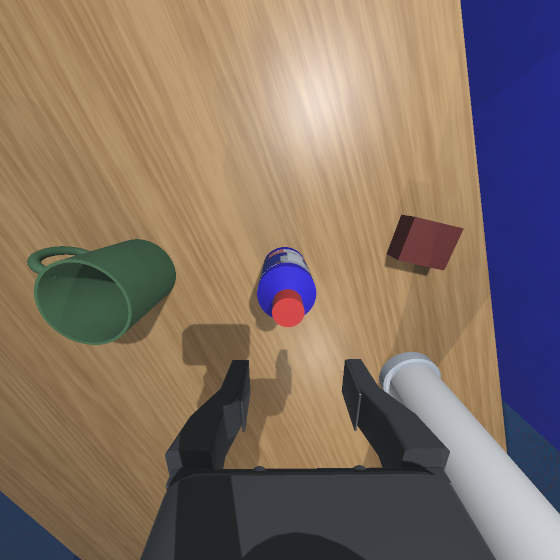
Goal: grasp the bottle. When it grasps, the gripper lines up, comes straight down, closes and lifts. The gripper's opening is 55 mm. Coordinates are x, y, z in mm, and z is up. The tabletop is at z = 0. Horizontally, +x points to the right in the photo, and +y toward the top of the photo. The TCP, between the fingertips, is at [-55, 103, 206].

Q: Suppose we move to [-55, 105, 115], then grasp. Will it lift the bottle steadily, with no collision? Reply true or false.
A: true

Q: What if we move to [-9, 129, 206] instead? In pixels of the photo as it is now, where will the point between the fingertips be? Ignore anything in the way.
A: [380, 337]

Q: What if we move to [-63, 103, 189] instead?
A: [282, 357]

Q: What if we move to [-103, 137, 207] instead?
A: [210, 326]

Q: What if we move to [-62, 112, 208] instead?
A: [285, 365]

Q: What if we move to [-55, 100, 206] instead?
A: [297, 380]

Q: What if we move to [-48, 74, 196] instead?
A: [305, 400]

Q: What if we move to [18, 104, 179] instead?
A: [399, 347]

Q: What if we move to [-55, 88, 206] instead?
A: [295, 395]
